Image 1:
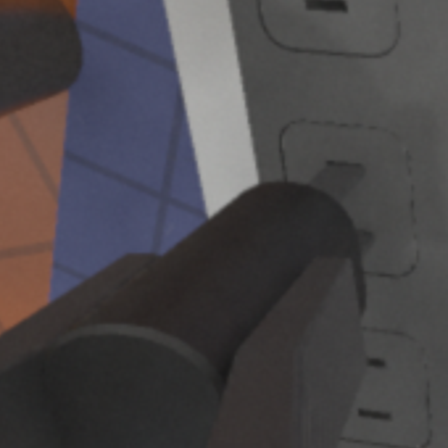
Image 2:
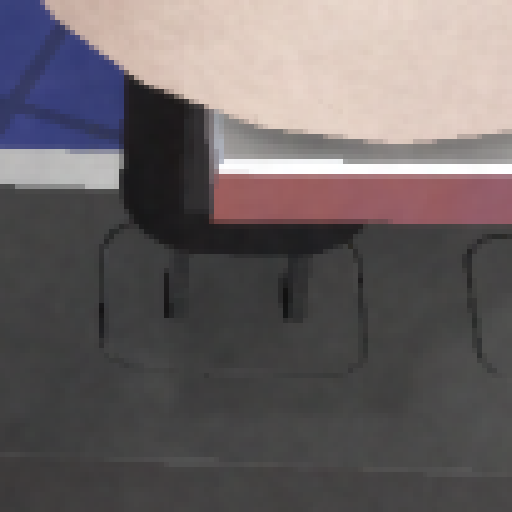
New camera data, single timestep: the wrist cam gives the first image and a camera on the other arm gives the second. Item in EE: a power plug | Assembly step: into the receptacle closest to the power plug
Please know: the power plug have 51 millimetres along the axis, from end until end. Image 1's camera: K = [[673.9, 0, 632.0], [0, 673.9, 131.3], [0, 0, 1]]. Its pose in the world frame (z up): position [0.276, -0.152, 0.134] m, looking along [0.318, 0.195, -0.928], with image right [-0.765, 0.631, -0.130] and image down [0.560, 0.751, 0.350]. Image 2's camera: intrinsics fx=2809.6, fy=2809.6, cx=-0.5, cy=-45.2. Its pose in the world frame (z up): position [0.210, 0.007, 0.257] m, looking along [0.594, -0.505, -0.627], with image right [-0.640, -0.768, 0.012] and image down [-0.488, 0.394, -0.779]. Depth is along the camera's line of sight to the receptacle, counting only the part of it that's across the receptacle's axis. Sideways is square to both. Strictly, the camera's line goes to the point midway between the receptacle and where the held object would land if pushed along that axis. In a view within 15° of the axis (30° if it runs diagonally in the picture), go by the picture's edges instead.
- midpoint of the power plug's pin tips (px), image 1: x=353, y=202
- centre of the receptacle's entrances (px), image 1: x=349, y=202
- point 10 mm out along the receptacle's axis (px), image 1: x=316, y=230
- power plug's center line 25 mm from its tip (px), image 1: x=277, y=287
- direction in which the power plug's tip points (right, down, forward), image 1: [0.02, -0.36, 0.93]
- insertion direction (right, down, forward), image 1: [0.13, -0.35, 0.93]
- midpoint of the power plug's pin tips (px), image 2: x=235, y=300
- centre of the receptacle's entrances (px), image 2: x=232, y=296
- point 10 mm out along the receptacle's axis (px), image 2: x=238, y=230
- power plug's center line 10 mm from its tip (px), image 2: x=241, y=241
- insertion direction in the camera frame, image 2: [-0.01, 0.78, 0.63]
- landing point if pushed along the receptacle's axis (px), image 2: x=235, y=303
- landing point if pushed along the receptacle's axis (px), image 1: x=354, y=200

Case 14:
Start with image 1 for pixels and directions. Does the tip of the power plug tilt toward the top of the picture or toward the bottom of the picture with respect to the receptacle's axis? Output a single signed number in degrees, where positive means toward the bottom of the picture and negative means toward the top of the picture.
-4.5

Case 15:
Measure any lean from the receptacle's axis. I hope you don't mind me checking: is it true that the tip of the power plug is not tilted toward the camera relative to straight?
Yes

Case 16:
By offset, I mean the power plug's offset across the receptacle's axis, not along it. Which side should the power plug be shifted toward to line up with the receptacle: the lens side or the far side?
the far side
